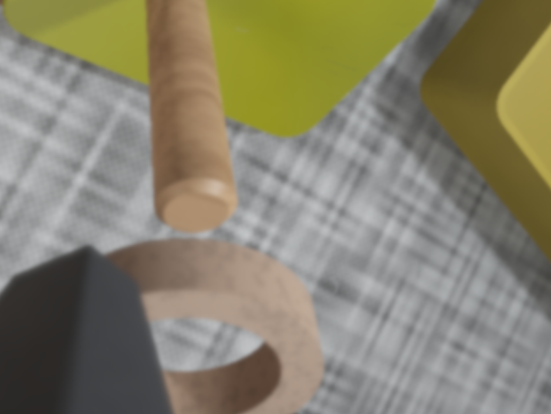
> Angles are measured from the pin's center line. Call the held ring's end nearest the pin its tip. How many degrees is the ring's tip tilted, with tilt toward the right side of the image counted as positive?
3°

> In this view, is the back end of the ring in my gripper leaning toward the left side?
Yes

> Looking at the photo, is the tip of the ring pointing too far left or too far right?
It's pointing too far right.

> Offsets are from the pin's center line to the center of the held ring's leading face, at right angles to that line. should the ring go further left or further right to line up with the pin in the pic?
further right

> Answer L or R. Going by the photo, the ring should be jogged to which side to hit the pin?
R

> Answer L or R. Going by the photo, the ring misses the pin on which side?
L

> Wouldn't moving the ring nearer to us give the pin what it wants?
Yes

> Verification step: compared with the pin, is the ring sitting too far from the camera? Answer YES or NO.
YES

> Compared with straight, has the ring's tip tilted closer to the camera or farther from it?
Farther from the camera.
